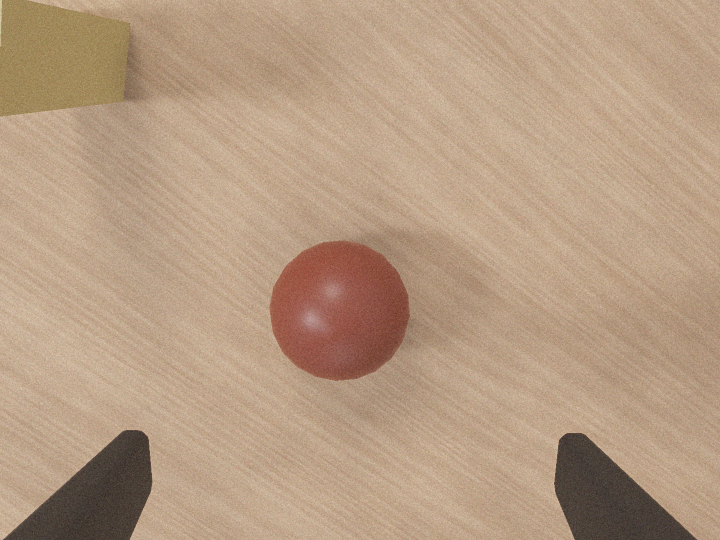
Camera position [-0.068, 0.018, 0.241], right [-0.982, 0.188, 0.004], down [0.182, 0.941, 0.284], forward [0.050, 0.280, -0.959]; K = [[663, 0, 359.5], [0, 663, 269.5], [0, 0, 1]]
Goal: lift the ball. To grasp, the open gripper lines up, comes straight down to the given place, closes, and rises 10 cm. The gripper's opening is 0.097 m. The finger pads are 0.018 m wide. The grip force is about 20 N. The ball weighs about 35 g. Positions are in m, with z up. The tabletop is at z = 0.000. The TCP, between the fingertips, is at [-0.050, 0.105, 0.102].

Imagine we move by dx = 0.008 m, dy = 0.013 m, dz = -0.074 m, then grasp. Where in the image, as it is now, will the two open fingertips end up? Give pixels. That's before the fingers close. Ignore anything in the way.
[202, 377] and [477, 379]

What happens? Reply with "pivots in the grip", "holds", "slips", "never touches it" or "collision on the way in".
slips

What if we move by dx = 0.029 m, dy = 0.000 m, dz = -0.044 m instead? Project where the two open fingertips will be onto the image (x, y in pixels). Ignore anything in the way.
[101, 395] and [420, 397]

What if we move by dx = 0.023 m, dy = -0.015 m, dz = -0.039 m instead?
[98, 355] and [432, 357]
